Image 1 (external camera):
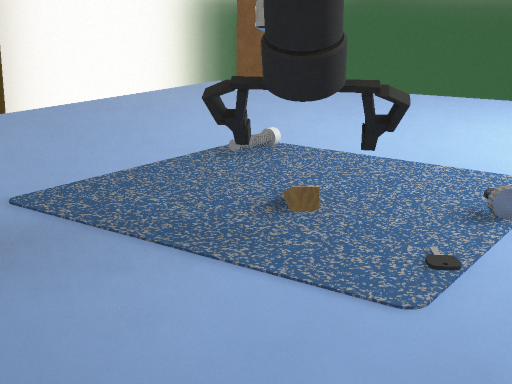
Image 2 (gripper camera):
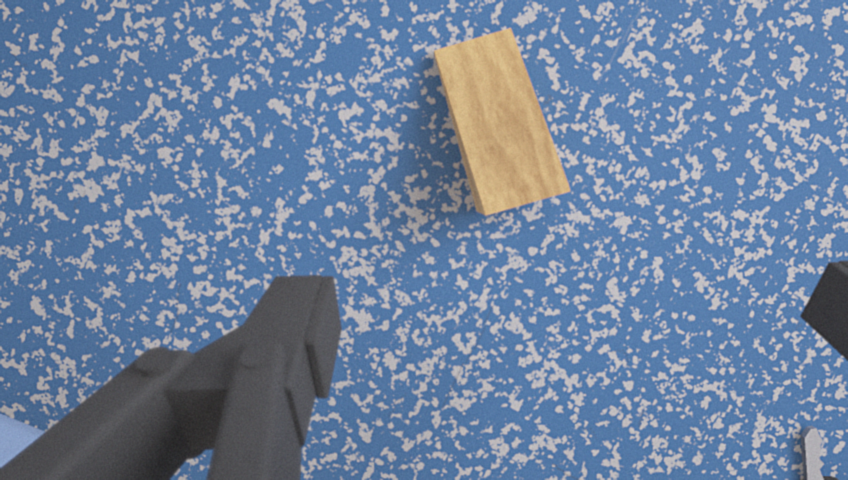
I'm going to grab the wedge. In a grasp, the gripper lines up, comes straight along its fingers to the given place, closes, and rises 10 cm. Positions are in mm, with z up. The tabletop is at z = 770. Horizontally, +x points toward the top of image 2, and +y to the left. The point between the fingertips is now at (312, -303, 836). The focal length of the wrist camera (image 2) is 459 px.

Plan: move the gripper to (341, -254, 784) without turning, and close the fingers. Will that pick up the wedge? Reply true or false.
false
